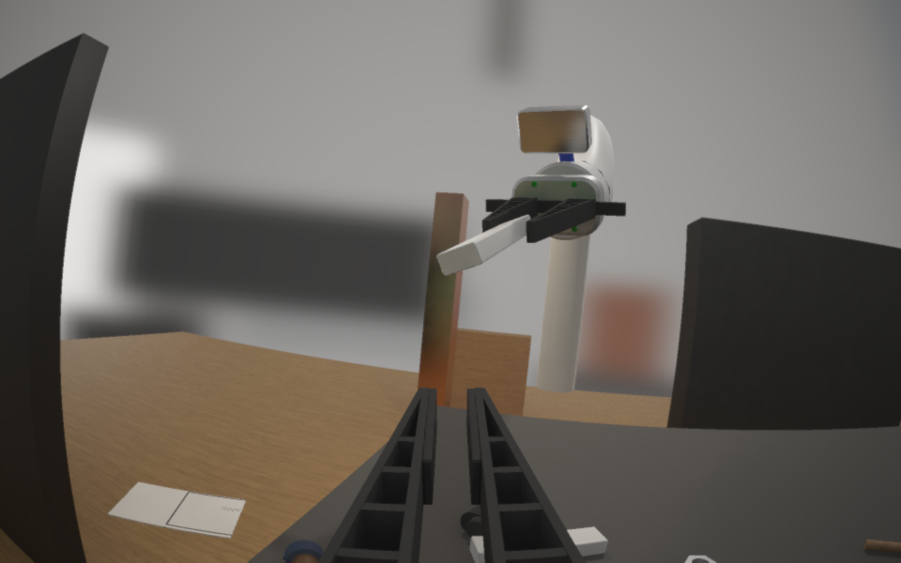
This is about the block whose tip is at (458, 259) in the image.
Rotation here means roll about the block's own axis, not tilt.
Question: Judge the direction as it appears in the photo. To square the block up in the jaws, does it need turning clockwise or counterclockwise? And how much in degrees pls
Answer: clockwise, 20 deg
